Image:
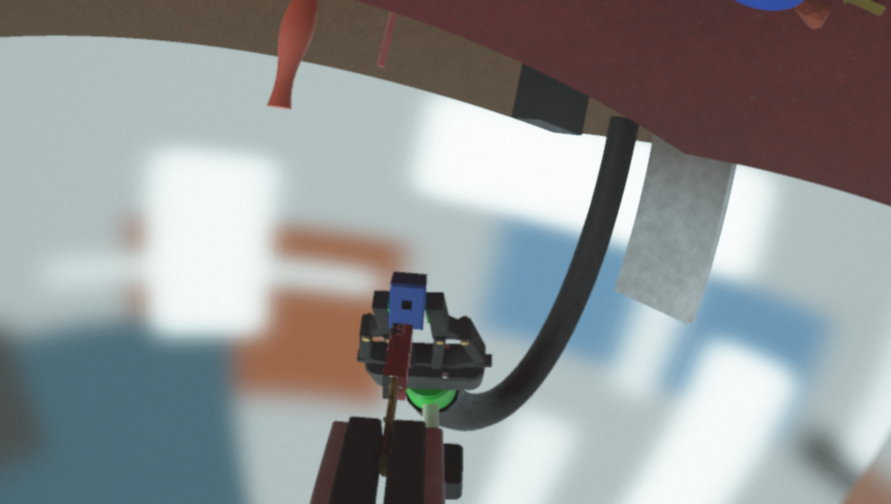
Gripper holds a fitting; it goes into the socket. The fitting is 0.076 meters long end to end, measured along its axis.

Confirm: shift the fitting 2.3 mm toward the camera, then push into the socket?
Not yet. That move goes the wrong way. Move the fitting 2.3 mm away from the camera. Then push it straight in.
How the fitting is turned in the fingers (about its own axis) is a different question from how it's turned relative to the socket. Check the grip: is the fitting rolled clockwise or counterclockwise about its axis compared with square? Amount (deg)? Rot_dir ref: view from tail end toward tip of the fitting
Can't tell exactly from this view: somewhere between 8 degrees clockwise and 24 degrees counterclockwise. A closer look or another angle would help.
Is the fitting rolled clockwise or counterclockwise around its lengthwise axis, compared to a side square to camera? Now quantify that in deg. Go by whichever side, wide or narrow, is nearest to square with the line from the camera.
Unclear from this view: probably between 6 degrees clockwise and 26 degrees counterclockwise. A closer look or another angle would help.
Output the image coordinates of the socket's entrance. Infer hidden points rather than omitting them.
[406, 305]
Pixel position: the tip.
[403, 327]
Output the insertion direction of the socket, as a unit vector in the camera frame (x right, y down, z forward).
[-0.04, -0.32, 0.95]
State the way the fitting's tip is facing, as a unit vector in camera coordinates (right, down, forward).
[-0.04, -0.32, 0.95]
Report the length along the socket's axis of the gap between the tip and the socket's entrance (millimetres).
25.5 mm
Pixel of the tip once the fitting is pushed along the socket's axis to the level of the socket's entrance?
[407, 300]
